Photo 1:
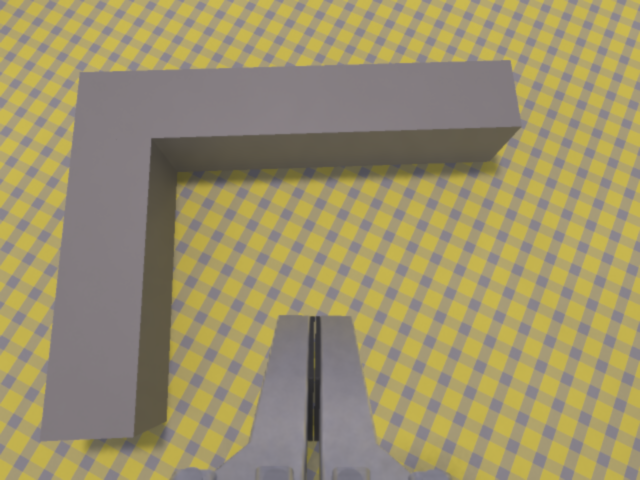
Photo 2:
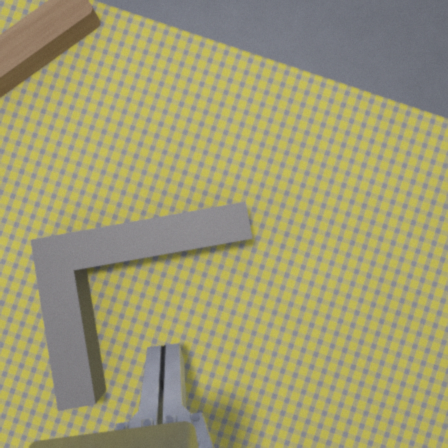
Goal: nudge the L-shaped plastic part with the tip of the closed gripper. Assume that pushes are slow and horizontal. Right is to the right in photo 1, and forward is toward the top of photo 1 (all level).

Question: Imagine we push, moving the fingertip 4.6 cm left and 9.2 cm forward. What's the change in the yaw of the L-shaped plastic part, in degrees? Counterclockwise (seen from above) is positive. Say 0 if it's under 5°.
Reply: 0
